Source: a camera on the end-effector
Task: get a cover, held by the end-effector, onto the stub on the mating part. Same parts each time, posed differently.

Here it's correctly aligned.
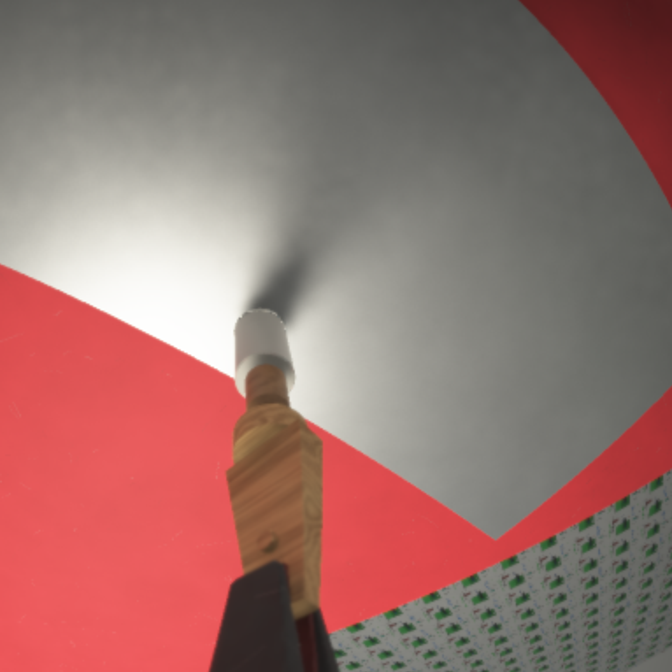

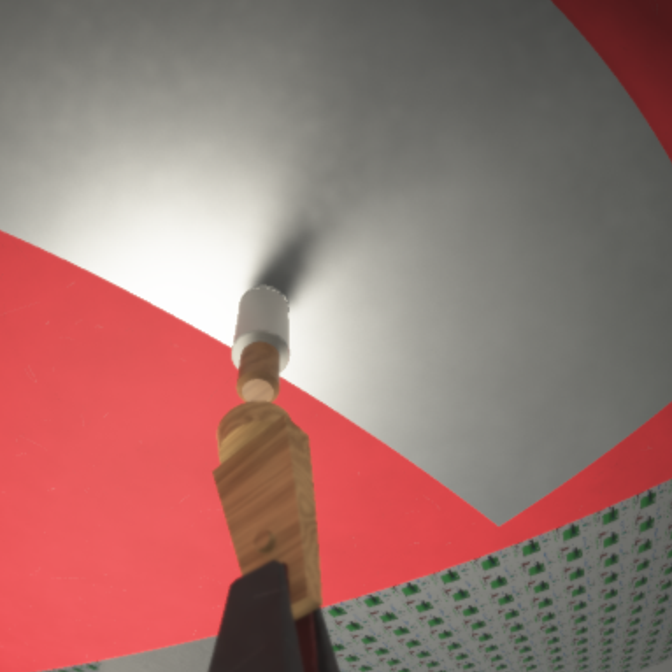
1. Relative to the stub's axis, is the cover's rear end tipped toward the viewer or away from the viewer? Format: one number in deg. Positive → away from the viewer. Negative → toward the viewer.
-3
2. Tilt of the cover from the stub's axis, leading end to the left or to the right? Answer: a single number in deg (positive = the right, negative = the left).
-10
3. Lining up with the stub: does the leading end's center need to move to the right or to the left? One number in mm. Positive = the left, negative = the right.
+0.2
